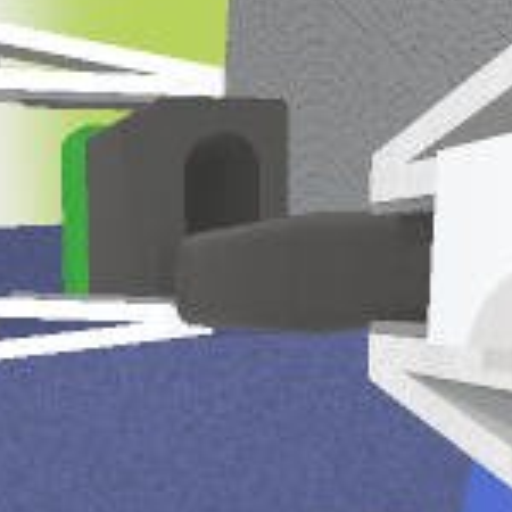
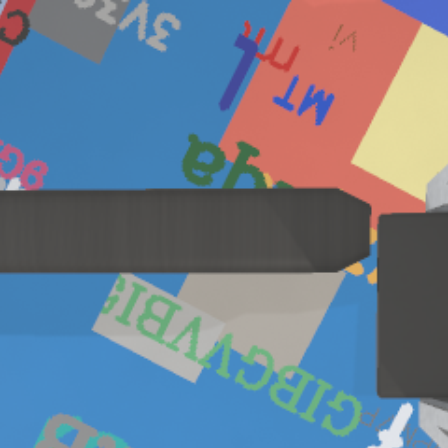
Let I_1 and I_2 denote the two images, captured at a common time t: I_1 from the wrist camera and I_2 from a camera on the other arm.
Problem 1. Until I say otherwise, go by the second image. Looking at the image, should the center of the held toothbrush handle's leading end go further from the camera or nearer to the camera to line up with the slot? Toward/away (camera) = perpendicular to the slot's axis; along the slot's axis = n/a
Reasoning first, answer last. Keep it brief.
The second image: leading end at (370, 230), slot at (377, 310)
The first image: leading end at (187, 280), slot at (222, 196)
Let g be the gap along the axis, d the offset away from the second image's camera, and s the offset downward in the second image
s ≈ -9.4 mm
In the second image it looks 0.8 mm out along the axis: 1.0 g + 0.01 d = 0.8
In the first image it looks -5.9 mm out along the axis: 0.29 g + 0.9 d + 0.32 s = -5.9
Solving: g = 0.8 mm, d = -3.5 mm
Final answer: further
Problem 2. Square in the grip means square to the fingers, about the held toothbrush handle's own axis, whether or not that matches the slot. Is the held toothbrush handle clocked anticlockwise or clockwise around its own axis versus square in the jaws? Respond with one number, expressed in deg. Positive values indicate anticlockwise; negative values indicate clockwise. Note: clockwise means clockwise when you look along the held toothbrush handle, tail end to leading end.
-3
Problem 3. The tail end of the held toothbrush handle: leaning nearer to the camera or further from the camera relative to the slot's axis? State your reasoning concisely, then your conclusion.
If it were straight, the held toothbrush handle would be seen about 90° from end-on
It's seen about 88° from end-on
Its tail end leans 90 - 88 = 2° nearer to the camera, so its leading end points further from the camera
Final answer: nearer
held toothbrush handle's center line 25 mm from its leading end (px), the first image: (248, 277)
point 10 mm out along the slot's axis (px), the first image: (250, 189)
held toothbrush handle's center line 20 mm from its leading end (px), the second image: (200, 231)
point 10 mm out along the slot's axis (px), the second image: (296, 311)
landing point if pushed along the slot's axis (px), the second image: (377, 230)
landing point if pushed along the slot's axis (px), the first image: (185, 280)
